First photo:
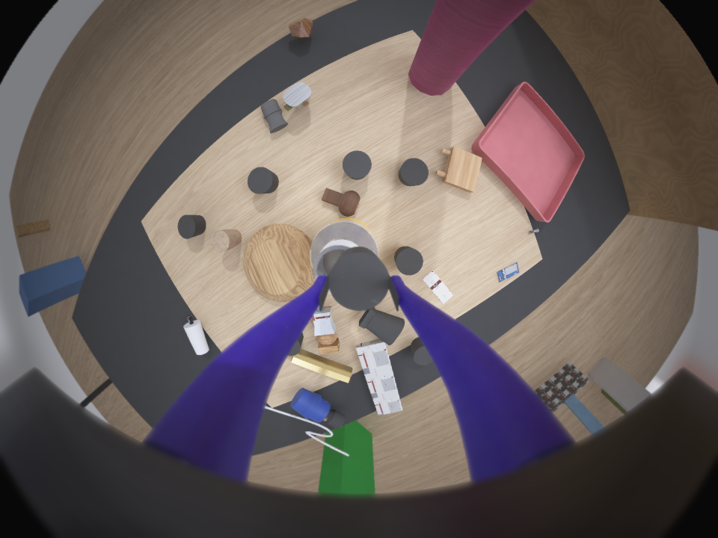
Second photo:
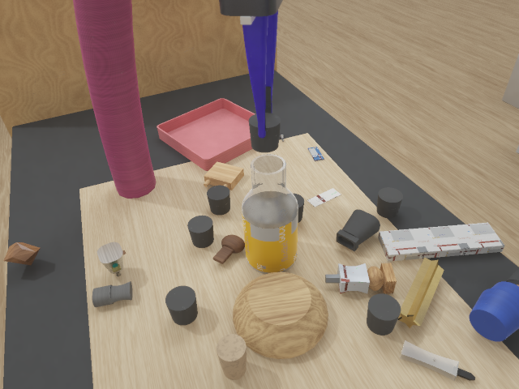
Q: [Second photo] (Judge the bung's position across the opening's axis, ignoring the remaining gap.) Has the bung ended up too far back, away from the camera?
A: Yes
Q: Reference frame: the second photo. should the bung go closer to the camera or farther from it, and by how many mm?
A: closer to the camera, 14.8 mm
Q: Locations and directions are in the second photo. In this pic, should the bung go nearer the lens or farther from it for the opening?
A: Nearer
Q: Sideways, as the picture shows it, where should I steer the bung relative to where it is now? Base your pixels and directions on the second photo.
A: Further right
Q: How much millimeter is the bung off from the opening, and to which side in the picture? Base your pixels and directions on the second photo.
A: 2.9 mm to the left
